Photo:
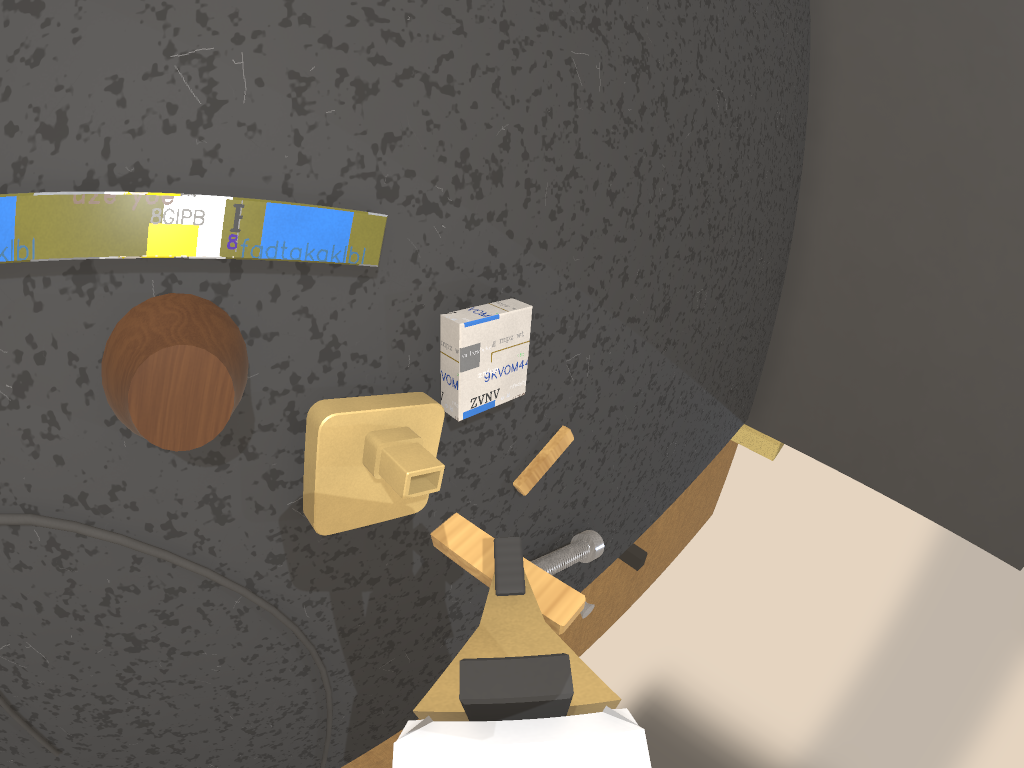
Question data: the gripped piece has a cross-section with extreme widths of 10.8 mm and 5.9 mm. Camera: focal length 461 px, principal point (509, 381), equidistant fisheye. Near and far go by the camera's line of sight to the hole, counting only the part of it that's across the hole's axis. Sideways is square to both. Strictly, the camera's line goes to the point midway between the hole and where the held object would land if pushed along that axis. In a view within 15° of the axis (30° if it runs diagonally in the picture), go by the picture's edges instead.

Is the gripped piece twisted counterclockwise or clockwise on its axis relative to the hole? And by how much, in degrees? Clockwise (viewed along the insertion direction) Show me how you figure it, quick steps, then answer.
Across its tip, its midline runs from (432, 537) to (454, 518)
Matched to the hole, that would run from (432, 533) to (454, 523)
So it's rolled about 22° counterclockwise
Answer: Counterclockwise, 22°

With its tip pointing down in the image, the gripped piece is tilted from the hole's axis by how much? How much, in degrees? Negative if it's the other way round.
+7

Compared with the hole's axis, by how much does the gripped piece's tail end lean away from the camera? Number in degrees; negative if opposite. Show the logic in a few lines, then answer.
Tip at (443, 528)
30 mm back along its center line: (521, 583)
If it were straight, that would be at (511, 591)
The difference has a component of 3.2 px farther from the camera
At about 1.48 px/mm, that's 3.2 / 1.48 = 2.2 mm
Its tail end leans asin(2.2 / 30) = 4° that way, so its tip points closer to the camera
Answer: +4

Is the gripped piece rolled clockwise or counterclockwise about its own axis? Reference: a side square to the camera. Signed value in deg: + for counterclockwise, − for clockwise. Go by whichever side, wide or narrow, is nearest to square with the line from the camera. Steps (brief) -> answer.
Across its tip, its midline runs from (432, 537) to (454, 518)
Square to the camera, that would run from (434, 540) to (452, 515)
So it's rolled about 24° clockwise
Answer: -24

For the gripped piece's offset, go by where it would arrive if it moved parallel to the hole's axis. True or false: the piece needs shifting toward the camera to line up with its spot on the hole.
False

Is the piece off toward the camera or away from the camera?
toward the camera

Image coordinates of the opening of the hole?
(424, 482)

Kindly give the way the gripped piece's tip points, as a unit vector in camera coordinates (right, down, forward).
[-0.77, -0.34, 0.54]

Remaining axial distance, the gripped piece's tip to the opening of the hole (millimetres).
23.5 mm

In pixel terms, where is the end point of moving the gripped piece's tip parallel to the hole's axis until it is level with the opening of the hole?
(401, 486)
